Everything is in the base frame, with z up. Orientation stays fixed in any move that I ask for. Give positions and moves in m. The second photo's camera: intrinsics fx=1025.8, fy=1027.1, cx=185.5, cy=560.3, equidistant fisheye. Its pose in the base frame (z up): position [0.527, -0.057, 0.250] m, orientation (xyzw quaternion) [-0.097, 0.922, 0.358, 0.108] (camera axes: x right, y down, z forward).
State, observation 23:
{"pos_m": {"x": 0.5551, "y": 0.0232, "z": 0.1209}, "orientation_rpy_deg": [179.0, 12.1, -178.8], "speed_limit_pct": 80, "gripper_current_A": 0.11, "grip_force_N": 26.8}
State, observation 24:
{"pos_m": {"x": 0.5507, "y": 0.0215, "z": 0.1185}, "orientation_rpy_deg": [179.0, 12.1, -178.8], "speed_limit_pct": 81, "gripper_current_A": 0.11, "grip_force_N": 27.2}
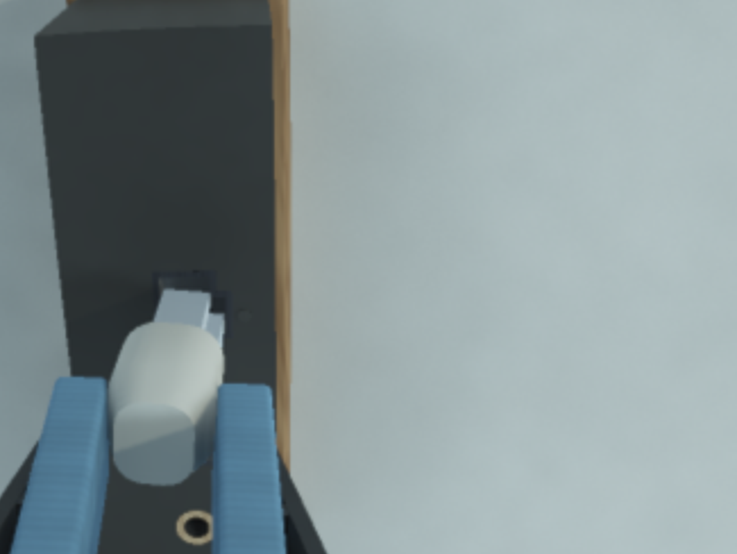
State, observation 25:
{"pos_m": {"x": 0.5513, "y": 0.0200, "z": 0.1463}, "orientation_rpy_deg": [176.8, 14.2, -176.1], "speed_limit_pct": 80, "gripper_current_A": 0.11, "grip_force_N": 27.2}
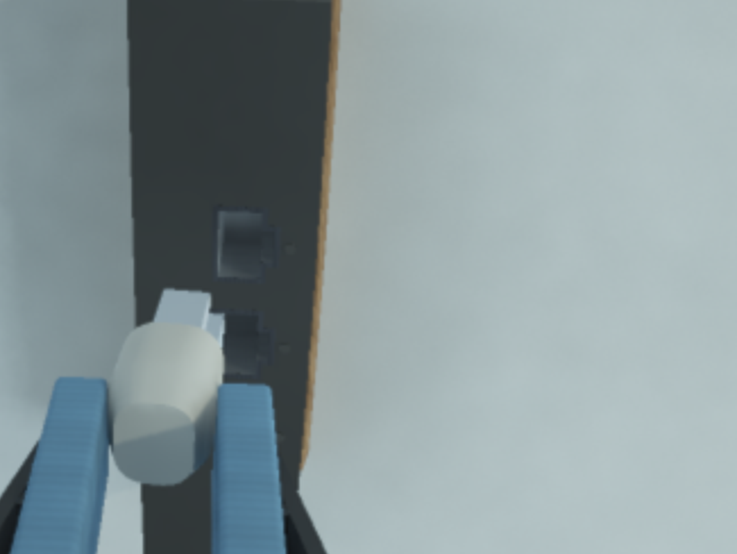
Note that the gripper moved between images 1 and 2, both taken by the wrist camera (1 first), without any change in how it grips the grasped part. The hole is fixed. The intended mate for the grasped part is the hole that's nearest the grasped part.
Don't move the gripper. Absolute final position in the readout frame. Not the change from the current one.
{"x": 0.5513, "y": 0.0200, "z": 0.1463}
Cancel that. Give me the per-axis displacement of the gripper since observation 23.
{"x": -0.0038, "y": -0.0032, "z": 0.0254}
